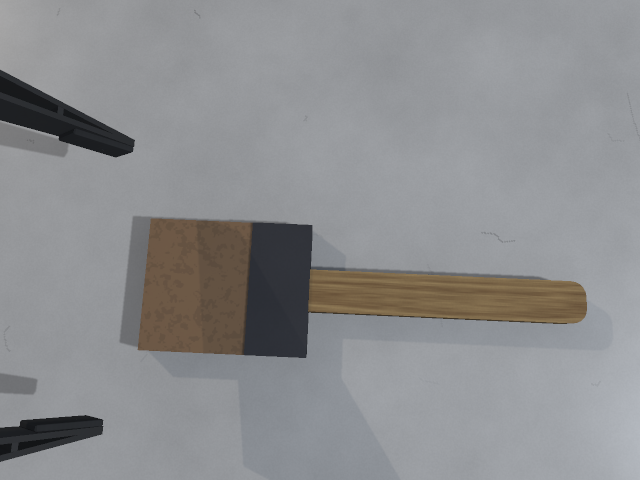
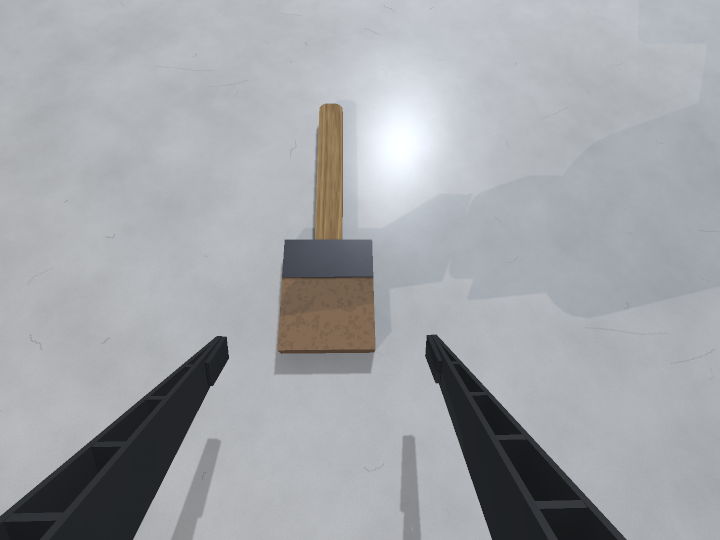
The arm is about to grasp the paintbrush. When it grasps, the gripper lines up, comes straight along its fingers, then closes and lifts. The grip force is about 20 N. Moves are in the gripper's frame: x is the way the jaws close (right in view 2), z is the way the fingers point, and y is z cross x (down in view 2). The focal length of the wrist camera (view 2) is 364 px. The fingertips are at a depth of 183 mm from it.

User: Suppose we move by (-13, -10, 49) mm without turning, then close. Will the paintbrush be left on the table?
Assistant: No
